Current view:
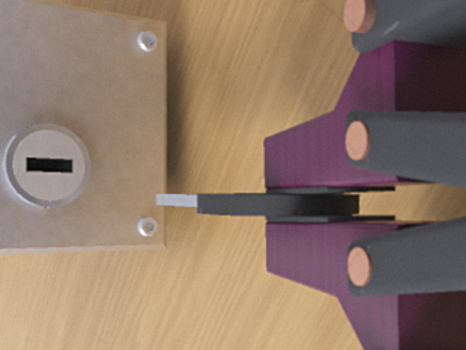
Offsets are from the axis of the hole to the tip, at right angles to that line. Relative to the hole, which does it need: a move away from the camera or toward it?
toward

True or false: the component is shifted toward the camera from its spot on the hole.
False

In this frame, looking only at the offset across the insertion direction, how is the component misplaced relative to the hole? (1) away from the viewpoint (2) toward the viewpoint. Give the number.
1

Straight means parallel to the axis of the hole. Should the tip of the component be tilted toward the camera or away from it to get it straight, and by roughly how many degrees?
Toward the camera, 3°

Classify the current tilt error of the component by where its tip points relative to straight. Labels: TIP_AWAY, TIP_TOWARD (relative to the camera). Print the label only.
TIP_AWAY

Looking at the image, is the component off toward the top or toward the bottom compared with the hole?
It's off toward the bottom of the image.

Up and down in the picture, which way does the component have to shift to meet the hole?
Up

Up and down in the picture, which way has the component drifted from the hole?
Down
